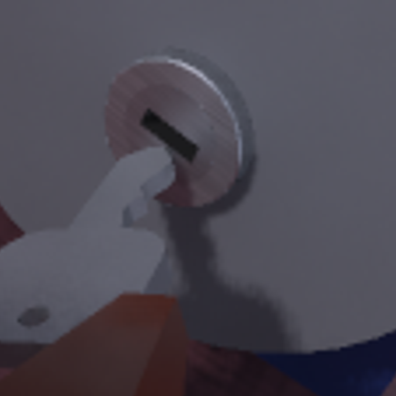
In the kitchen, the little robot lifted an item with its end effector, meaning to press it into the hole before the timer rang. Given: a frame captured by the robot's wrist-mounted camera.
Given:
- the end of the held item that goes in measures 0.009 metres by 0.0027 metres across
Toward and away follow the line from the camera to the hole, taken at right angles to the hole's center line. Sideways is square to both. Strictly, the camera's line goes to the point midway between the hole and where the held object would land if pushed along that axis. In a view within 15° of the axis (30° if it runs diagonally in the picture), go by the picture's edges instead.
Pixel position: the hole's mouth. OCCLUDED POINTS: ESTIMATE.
(169, 135)
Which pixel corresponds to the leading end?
(157, 156)
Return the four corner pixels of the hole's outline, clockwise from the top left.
(147, 107), (199, 147), (191, 163), (139, 123)
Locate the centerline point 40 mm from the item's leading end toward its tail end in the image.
(47, 318)
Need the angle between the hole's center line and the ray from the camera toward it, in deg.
36°
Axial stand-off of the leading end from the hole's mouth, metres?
0.0004 m
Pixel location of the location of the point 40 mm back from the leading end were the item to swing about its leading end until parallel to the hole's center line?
(5, 289)
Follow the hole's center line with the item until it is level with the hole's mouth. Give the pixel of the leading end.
(158, 155)
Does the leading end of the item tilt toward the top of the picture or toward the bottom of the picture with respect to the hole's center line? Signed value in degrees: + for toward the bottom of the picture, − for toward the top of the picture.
-8
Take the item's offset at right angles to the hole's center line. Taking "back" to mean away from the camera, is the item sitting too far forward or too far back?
too far back
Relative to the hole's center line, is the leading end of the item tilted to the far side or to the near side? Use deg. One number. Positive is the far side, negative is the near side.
3
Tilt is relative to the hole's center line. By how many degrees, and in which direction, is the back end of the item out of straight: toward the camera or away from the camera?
3°, toward the camera
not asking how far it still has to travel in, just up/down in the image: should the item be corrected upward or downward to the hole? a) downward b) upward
b
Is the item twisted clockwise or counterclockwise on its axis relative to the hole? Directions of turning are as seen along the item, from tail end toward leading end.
Counterclockwise
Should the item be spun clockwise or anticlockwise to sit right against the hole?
clockwise
